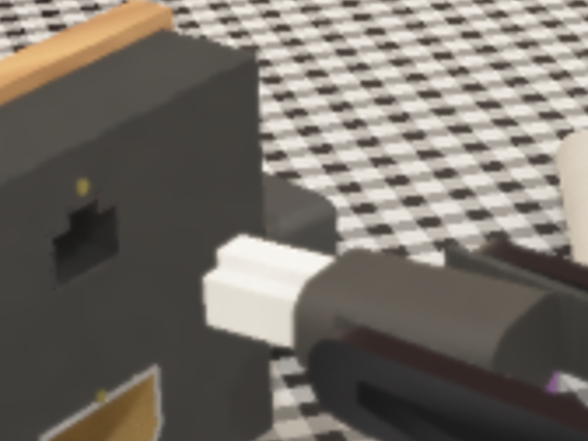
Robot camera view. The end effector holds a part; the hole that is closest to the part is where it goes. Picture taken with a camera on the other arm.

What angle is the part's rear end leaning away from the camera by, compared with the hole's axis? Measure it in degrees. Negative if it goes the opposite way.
2
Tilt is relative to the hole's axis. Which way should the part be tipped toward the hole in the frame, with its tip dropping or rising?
rising
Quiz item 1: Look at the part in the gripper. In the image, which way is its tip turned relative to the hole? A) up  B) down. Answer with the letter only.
B
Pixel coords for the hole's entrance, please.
(86, 245)
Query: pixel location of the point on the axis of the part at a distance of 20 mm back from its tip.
(364, 316)
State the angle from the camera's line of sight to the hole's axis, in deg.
51
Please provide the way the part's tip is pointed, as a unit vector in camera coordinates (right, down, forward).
[-0.80, -0.24, 0.54]
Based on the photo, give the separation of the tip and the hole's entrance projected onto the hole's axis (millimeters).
23.2
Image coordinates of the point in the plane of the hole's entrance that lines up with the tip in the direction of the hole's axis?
(96, 236)
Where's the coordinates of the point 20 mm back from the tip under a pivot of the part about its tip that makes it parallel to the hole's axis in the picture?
(358, 324)
